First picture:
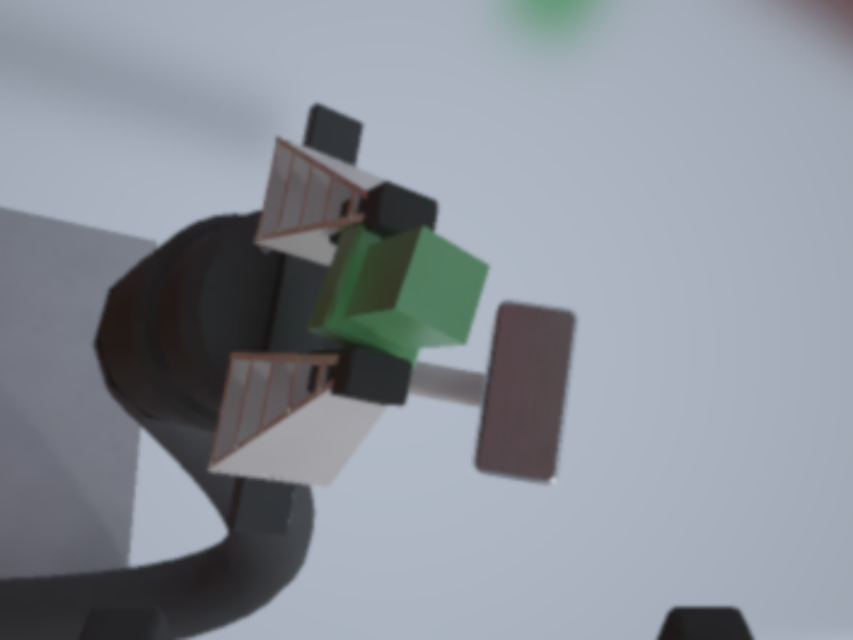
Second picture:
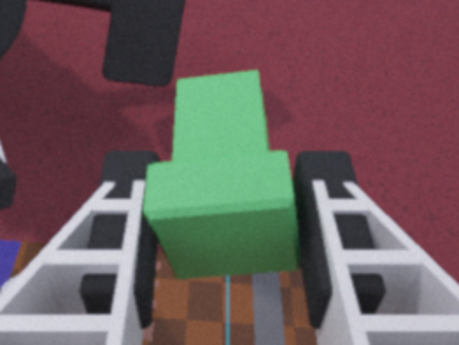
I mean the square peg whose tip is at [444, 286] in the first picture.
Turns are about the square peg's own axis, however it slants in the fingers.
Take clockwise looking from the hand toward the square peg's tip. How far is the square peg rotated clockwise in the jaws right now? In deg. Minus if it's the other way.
-10
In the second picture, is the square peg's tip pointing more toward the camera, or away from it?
Away
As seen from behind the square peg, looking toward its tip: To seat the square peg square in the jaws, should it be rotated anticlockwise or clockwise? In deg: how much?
Clockwise, 10°
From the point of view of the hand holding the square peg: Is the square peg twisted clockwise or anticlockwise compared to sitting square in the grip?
Anticlockwise
